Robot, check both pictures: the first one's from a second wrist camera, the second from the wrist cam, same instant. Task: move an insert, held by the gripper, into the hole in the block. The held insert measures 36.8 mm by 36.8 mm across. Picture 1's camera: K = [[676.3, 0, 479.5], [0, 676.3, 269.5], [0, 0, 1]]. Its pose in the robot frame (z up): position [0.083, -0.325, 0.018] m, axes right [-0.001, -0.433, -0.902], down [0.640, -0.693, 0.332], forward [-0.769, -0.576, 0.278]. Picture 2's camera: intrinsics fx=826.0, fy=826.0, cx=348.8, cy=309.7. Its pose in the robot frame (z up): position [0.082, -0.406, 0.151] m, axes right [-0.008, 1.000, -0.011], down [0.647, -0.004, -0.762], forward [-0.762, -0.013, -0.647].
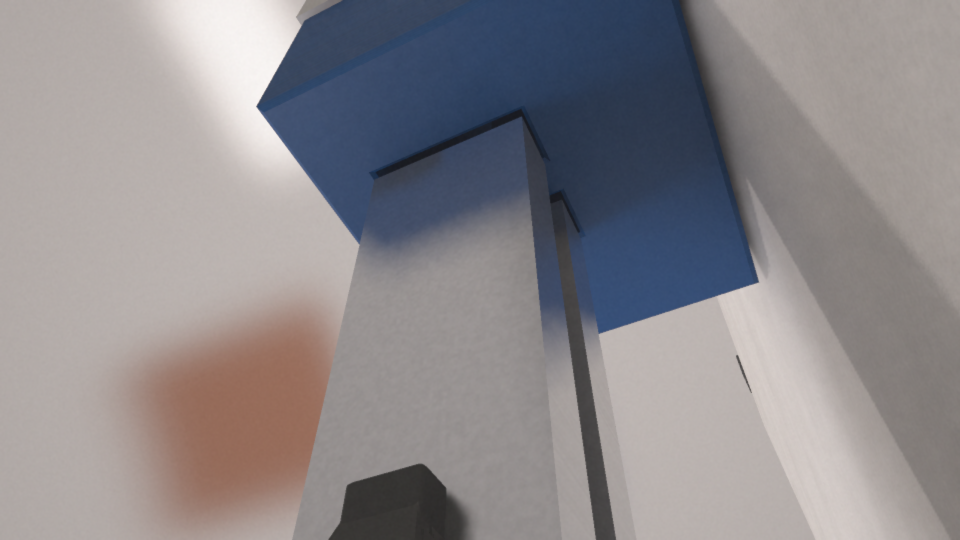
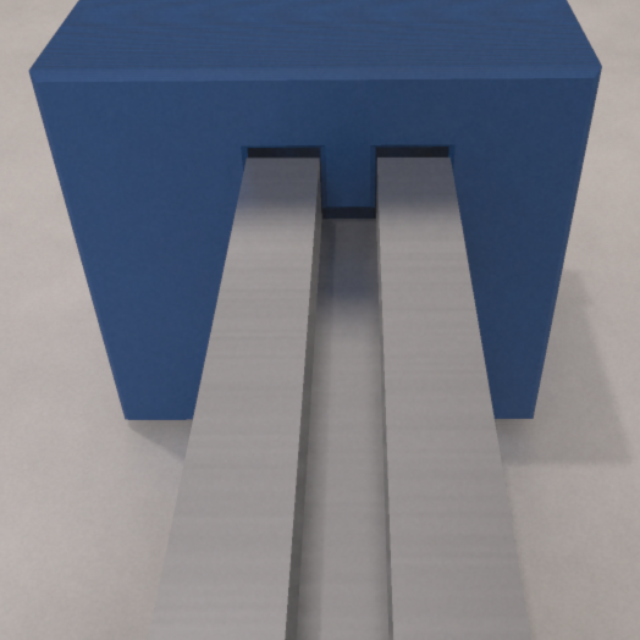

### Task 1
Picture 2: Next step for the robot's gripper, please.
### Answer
It's lined up and straight, so push it straight in.

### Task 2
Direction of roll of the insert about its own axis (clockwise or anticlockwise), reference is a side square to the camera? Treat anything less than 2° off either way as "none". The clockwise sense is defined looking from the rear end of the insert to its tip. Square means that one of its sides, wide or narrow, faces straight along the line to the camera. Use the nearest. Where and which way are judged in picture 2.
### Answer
none
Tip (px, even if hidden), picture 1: [481, 208]
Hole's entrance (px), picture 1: [481, 205]
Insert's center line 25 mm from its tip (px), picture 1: [481, 275]
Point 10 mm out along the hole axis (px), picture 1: [481, 230]
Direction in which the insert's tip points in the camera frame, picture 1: [0.00, -0.64, 0.77]
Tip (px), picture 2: [349, 237]
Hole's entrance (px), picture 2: [349, 233]
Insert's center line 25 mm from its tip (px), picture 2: [348, 321]
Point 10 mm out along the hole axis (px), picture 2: [348, 264]
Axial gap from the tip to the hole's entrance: 1.3 mm
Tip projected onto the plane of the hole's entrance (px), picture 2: [349, 233]
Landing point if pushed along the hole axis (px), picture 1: [481, 205]

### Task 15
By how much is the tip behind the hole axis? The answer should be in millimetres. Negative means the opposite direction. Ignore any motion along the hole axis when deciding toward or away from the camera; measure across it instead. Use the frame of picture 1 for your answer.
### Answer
-0.1
